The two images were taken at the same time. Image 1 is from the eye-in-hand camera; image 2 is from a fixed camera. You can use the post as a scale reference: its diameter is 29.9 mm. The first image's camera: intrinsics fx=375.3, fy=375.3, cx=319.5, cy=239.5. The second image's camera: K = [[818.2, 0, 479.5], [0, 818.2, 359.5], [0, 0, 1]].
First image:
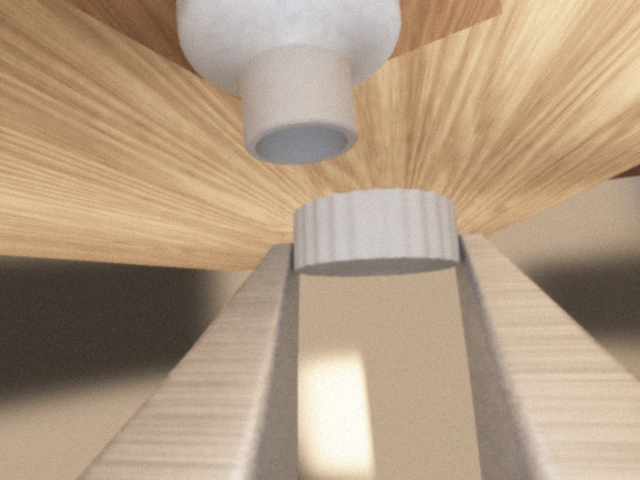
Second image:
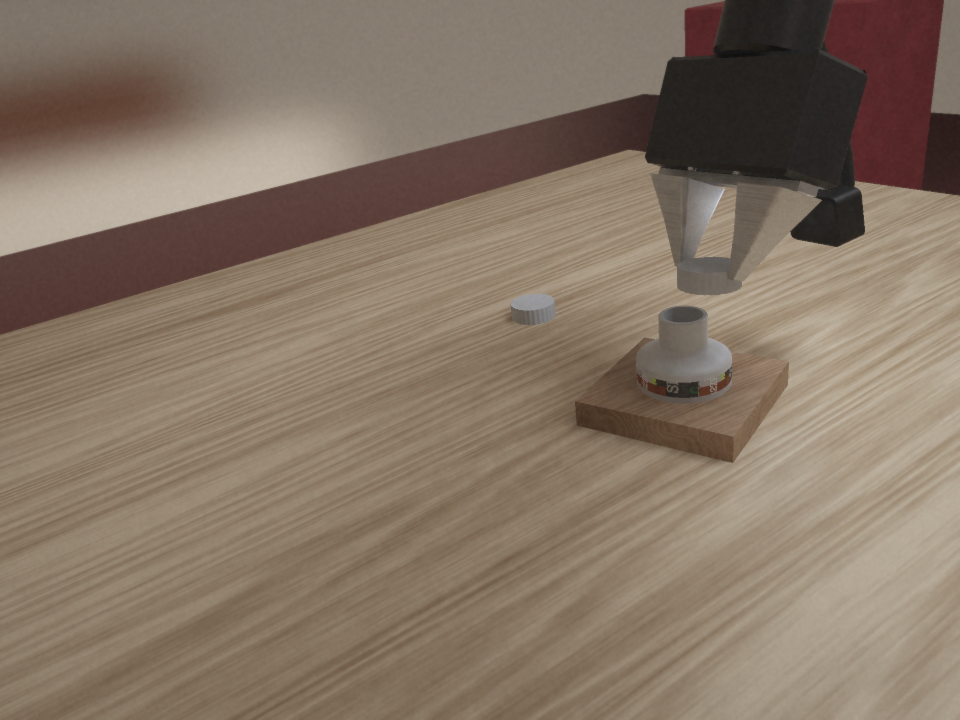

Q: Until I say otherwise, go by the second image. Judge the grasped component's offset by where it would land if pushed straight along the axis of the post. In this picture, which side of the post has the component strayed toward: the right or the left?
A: It has strayed toward the right.

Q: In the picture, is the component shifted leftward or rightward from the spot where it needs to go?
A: It's shifted rightward.

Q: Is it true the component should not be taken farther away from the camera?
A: No

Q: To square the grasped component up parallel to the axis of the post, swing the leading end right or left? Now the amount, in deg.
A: 0°

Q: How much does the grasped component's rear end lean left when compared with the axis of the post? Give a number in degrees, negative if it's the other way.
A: 0

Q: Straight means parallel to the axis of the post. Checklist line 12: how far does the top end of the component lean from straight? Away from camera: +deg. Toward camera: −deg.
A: 5°

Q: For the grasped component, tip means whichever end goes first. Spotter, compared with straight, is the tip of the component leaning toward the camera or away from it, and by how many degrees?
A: Toward the camera, 5°
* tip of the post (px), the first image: (301, 146)
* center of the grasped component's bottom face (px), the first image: (371, 213)
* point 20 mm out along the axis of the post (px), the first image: (308, 220)
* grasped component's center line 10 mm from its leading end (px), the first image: (374, 255)
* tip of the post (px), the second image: (682, 314)
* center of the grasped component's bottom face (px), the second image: (709, 286)
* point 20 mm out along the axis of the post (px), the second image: (682, 284)
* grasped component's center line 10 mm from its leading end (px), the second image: (709, 269)
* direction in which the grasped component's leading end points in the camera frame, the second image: [0.09, 0.93, 0.35]
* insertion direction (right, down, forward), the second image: [0.12, 0.89, 0.43]
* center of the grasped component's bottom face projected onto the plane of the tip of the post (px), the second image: (709, 318)
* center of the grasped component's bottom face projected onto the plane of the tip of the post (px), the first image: (361, 128)

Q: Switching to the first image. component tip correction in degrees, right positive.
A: -4

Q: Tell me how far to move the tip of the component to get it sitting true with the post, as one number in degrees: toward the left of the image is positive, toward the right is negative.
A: 4°
